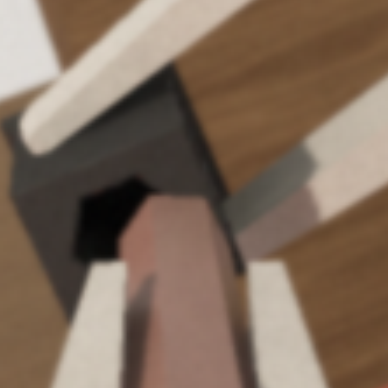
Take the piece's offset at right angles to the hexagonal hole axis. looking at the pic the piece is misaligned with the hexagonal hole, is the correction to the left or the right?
to the left
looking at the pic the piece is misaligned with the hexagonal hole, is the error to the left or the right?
to the right
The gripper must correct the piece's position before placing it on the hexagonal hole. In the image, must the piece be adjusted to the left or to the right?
To the left
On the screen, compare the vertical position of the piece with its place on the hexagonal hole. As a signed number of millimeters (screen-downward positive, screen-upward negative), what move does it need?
+2.2 mm
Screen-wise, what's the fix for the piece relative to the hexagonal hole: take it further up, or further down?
Take it further down on the screen.
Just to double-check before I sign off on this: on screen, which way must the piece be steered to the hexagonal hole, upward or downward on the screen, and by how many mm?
Downward, 2.2 mm
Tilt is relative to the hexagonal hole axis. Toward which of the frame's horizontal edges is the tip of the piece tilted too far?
Toward the top edge
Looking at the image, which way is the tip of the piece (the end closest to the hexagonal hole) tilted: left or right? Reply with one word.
right
